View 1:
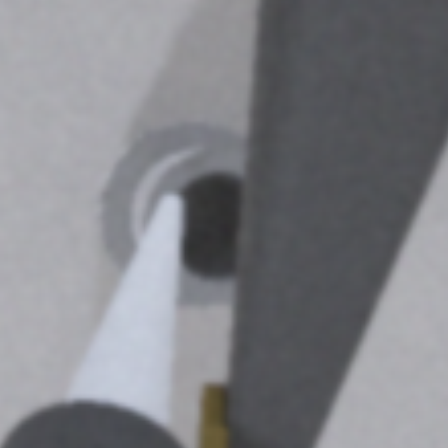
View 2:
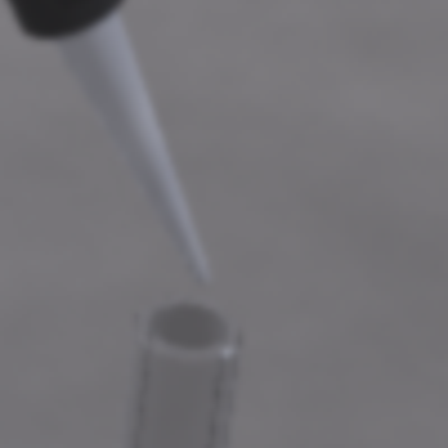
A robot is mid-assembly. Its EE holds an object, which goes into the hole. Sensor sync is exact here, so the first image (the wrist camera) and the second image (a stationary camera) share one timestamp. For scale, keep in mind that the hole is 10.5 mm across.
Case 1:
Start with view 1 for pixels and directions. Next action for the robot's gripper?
Swing the object's rear end 9° to the right and 27° toward the top of the picture, pivoting on its tip. Shift the object 4.9 mm to the right and 2.2 mm toward the bottom of the picture. Then slide it straight in.

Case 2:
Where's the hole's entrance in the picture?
(221, 227)

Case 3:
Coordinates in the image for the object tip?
(171, 204)

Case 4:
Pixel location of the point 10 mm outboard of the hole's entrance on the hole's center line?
(229, 230)

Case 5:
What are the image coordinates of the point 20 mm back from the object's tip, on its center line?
(141, 317)

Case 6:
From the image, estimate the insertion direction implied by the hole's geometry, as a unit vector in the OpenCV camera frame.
[0.00, -0.19, 0.98]

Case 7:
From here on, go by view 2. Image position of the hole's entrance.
(188, 326)

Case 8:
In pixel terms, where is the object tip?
(203, 280)

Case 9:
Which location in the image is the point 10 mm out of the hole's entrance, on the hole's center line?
(196, 266)

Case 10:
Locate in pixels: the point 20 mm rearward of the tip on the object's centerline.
(146, 158)

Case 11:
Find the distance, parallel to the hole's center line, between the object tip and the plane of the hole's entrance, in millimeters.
4.2 mm

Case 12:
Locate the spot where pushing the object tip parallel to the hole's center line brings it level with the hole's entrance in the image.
(200, 304)

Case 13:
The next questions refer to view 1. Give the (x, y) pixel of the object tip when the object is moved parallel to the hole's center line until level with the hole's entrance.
(169, 203)

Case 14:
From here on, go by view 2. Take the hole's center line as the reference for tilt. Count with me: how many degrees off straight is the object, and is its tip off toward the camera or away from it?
5 degrees, toward the camera.
